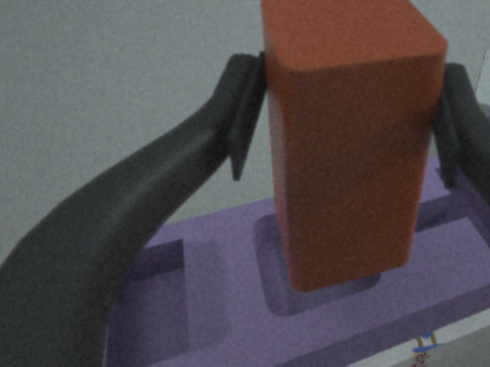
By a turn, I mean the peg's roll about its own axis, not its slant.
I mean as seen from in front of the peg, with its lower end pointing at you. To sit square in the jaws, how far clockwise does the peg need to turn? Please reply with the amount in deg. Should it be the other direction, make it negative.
-18
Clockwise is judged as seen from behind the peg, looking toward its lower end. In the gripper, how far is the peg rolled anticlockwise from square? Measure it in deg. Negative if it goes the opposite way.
+18
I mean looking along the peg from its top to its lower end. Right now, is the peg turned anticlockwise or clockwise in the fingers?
Anticlockwise
